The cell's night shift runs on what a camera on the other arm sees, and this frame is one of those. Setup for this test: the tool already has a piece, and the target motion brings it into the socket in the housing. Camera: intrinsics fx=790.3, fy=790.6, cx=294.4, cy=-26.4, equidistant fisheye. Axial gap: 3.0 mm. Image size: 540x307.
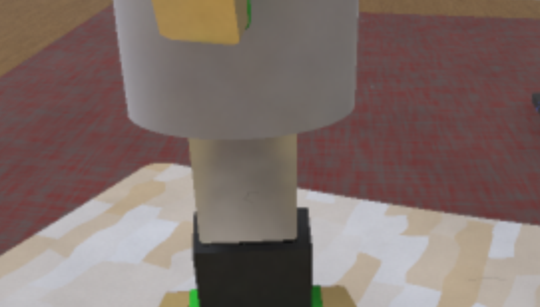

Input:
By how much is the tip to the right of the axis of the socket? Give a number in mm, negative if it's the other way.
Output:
-0.5
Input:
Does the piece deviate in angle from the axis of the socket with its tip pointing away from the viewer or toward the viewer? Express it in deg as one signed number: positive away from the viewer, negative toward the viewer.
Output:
0
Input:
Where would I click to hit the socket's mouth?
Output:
(251, 230)
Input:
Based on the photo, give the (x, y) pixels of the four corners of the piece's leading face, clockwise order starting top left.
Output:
(202, 219), (291, 215), (294, 239), (202, 242)
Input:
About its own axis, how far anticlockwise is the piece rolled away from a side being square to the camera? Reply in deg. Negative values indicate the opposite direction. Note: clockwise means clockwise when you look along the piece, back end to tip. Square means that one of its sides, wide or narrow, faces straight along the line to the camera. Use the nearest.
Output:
-1
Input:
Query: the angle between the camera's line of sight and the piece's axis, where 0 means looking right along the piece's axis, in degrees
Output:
45°
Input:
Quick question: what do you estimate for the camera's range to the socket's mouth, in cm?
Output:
11.4 cm
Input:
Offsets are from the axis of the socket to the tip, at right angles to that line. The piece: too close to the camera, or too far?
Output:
Too close
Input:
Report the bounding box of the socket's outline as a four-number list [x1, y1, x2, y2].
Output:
[203, 215, 300, 244]
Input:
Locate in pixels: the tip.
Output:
(247, 229)
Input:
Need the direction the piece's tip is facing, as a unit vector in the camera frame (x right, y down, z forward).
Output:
[0.00, 0.90, 0.44]
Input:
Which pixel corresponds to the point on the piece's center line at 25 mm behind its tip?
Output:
(239, 79)
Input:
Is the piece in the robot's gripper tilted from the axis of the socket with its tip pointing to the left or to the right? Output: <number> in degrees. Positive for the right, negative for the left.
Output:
0
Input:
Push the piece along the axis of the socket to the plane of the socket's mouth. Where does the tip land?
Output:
(248, 244)
